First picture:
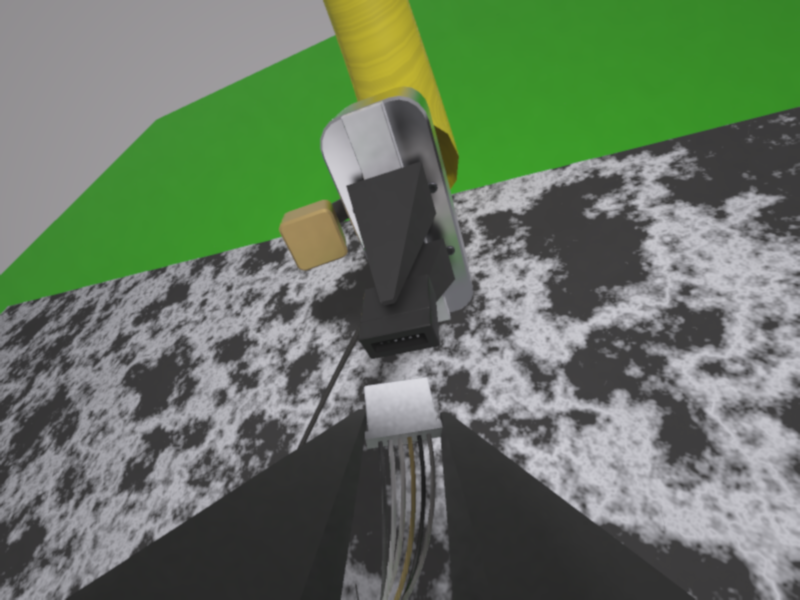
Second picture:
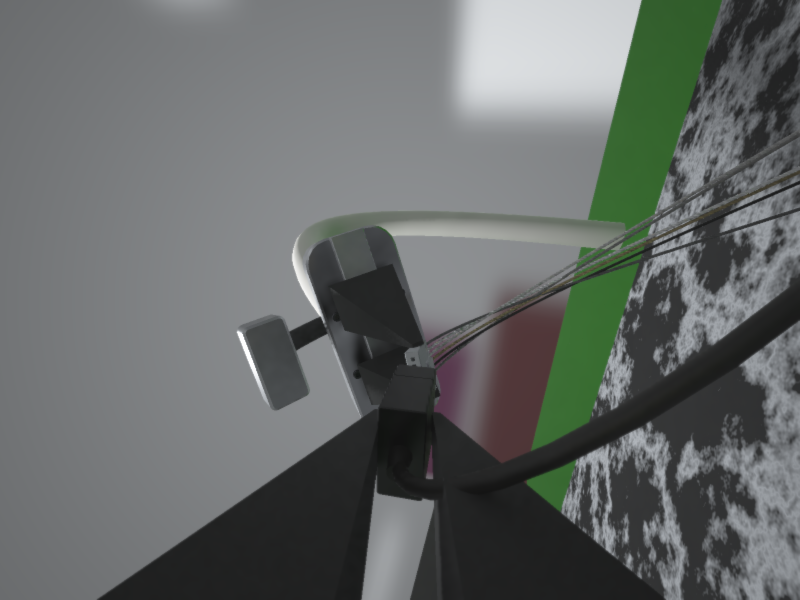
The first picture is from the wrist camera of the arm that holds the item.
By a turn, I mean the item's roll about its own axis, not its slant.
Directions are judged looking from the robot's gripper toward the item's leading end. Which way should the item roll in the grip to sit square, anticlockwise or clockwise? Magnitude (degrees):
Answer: 3° clockwise
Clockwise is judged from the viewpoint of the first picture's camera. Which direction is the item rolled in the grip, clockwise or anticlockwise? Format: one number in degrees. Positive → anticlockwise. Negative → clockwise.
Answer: +3
